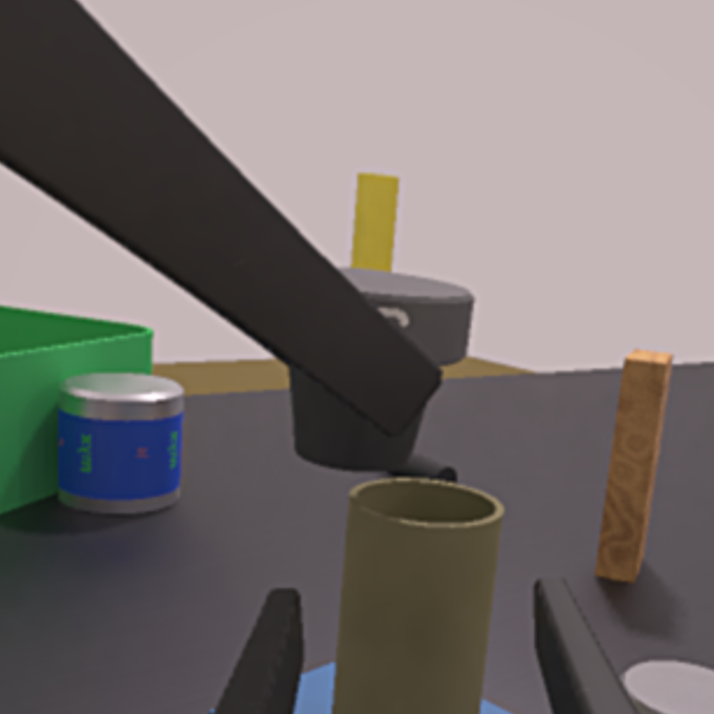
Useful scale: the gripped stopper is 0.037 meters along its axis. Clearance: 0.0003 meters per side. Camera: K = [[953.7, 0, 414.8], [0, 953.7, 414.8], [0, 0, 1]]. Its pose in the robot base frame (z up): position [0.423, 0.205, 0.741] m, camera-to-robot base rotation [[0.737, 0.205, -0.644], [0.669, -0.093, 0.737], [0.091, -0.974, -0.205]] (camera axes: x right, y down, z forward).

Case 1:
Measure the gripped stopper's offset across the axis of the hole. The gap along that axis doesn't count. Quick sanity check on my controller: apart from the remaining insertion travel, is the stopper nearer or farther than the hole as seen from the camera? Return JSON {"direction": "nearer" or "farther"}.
{"direction": "nearer"}

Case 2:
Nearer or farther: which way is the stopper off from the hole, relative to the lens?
Nearer

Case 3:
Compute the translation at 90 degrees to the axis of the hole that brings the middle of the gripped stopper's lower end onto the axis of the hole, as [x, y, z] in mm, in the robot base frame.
[9.5, 14.3, 0.0]

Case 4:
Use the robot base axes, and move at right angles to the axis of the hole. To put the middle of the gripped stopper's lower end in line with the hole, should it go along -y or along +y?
+y

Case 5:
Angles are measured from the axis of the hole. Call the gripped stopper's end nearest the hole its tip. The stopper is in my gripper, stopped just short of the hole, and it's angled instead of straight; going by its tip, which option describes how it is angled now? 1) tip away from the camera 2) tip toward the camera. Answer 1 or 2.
1

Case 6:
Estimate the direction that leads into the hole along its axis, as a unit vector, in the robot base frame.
[0.00, 0.00, -1.00]

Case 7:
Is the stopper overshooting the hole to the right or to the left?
left

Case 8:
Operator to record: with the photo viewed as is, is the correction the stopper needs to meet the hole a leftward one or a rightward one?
Rightward

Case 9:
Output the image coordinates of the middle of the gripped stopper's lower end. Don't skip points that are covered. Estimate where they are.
[352, 454]

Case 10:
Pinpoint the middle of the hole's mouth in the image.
[426, 500]

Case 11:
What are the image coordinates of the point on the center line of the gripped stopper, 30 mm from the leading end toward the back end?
[367, 314]

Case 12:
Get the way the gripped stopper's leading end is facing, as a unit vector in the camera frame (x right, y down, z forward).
[-0.12, 0.96, 0.24]

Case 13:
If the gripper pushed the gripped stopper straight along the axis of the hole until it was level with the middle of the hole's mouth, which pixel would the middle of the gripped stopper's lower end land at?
[349, 499]

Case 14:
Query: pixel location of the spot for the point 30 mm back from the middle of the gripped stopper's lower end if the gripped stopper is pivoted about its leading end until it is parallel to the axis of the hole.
[364, 313]
